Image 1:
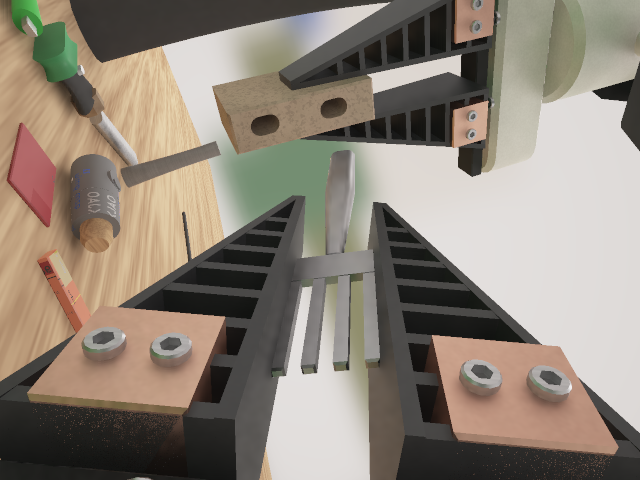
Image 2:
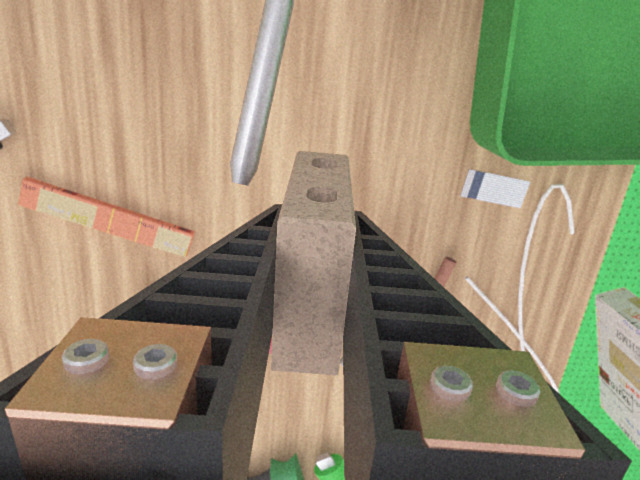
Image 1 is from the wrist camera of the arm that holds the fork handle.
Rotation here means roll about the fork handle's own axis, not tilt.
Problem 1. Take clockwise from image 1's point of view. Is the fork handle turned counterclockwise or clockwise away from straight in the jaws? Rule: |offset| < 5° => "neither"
Counterclockwise

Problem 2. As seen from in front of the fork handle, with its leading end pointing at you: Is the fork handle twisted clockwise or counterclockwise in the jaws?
Clockwise
